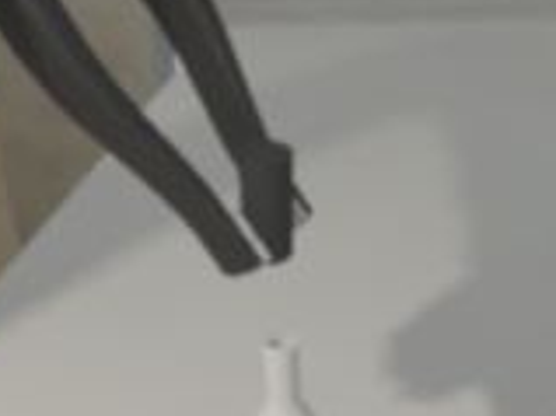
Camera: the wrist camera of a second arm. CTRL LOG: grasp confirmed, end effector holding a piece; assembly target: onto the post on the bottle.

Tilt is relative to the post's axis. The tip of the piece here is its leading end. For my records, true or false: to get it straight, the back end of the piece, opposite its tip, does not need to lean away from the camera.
False

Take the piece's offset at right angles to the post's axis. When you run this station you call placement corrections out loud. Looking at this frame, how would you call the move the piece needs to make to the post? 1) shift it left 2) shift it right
2
